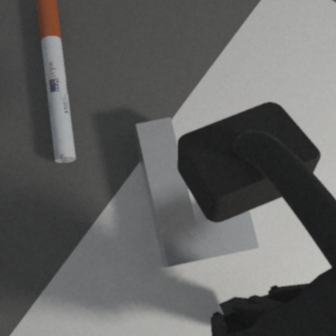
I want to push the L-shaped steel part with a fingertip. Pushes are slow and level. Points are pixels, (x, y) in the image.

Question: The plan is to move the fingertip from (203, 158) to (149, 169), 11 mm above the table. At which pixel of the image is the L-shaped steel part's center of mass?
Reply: (182, 204)

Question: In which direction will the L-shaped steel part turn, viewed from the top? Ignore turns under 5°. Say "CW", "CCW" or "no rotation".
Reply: CCW
